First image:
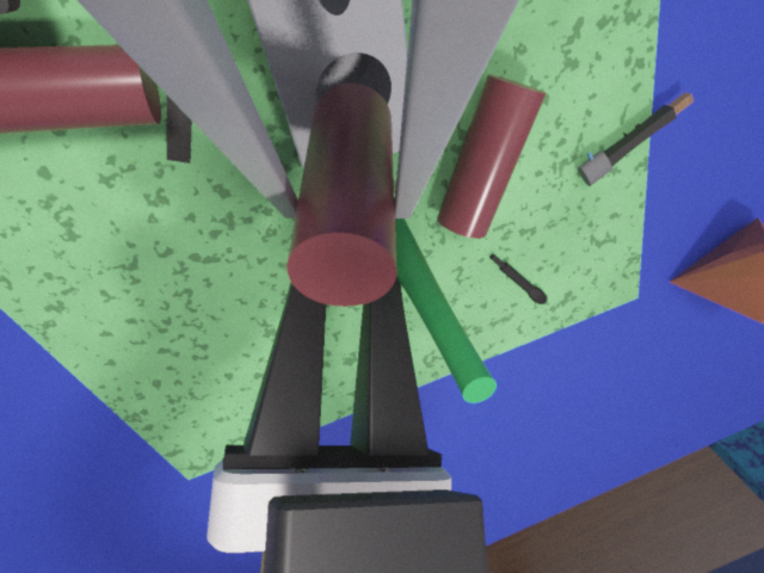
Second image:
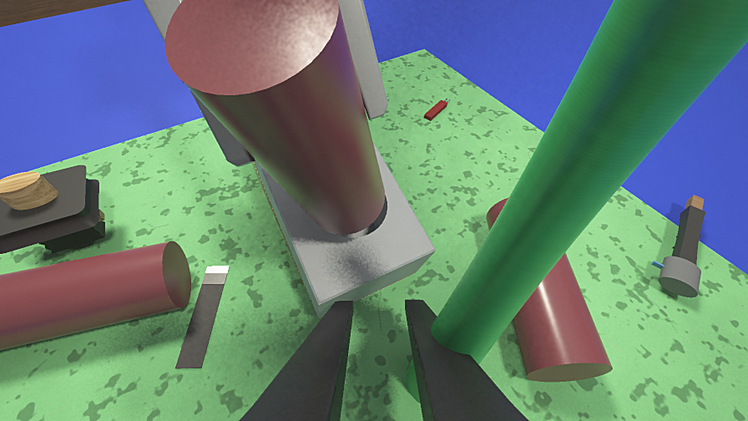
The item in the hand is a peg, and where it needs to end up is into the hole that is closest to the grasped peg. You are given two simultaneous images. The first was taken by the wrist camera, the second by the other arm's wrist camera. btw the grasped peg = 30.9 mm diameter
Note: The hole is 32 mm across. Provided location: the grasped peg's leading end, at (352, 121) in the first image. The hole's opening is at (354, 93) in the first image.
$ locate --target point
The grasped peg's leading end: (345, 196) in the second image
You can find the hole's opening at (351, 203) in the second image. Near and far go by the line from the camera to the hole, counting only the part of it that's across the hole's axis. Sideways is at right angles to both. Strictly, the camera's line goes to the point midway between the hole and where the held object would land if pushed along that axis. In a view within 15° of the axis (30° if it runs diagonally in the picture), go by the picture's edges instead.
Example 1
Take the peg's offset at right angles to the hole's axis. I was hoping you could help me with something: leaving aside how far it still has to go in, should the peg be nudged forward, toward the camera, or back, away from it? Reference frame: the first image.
forward
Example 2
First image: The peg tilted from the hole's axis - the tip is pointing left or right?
right
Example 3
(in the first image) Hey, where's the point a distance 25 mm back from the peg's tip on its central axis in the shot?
(349, 159)
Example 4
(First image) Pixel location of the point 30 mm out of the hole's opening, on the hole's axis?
(374, 131)
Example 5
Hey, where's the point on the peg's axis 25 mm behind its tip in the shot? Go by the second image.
(329, 167)
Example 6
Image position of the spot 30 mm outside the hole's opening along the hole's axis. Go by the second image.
(358, 165)
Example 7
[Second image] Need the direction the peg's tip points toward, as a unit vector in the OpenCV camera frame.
[0.13, 0.34, 0.93]
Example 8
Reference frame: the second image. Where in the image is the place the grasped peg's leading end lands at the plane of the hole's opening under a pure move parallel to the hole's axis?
(343, 213)
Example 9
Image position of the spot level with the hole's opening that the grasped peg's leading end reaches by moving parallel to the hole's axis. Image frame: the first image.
(343, 103)
